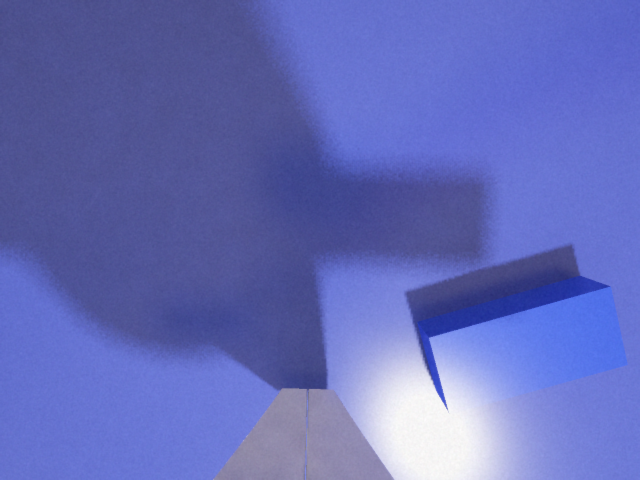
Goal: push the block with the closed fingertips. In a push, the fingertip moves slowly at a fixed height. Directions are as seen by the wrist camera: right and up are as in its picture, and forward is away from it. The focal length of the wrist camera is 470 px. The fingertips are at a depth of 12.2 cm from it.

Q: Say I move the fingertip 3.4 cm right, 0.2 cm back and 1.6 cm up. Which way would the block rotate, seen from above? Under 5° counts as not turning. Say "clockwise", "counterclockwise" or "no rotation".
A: clockwise

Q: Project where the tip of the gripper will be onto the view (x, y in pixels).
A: (441, 336)

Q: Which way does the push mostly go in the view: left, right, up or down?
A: right
